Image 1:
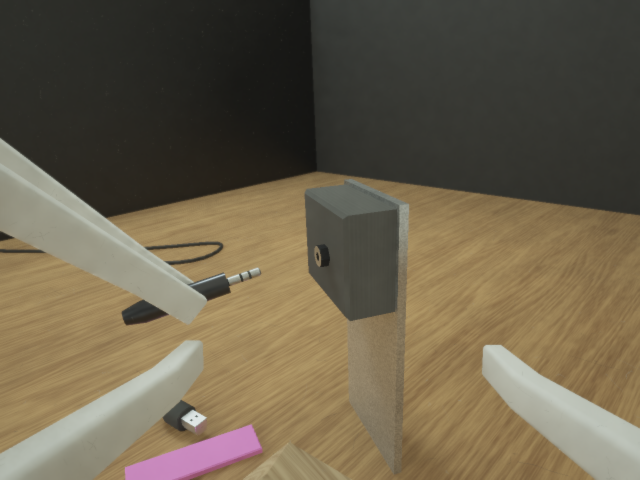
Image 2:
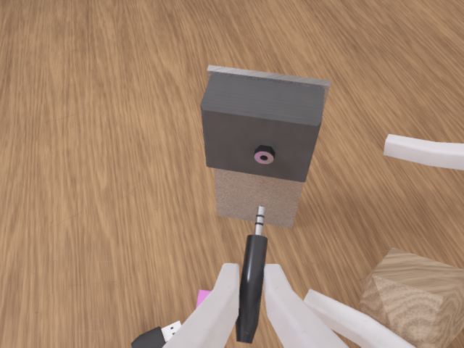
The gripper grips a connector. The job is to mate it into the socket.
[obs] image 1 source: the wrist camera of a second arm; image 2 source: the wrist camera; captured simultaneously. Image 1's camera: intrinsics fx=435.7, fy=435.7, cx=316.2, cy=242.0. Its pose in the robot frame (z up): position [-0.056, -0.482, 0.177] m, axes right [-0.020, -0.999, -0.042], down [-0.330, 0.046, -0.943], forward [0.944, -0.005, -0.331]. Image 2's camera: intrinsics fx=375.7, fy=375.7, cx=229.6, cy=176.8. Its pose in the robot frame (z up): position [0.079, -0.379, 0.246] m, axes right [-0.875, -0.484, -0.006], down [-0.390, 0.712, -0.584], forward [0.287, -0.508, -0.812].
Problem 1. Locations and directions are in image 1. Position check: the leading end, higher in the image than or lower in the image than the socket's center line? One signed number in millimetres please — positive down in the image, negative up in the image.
2
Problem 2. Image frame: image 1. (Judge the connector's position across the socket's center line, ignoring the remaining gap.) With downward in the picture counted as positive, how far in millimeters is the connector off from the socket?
+2 mm
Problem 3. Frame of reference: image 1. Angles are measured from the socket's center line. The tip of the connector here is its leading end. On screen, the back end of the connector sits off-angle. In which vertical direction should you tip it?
Up
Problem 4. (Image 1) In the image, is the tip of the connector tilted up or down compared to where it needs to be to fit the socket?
up
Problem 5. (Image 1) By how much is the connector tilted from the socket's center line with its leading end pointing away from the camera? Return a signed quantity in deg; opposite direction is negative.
-1
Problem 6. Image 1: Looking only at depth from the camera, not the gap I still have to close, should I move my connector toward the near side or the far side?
Toward the far side.
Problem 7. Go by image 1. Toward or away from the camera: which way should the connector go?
Away from the camera
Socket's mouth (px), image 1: (317,256)
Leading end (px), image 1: (260,271)
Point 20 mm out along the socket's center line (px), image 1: (272,263)
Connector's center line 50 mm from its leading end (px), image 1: (135,314)
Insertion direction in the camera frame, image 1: [0.95, -0.14, 0.29]
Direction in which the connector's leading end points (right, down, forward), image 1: [0.91, -0.31, 0.27]
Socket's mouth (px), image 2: (263,157)
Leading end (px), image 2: (261,206)
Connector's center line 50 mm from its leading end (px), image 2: (245,330)
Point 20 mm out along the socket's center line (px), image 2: (257,192)
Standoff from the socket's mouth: 26 mm
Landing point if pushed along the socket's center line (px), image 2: (269,160)
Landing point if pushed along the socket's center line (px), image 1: (320,261)
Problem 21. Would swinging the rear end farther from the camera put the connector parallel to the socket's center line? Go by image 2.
No
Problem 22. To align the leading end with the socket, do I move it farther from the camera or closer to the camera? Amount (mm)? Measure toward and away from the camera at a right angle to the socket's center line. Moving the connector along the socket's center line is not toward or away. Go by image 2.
Closer, 1 mm
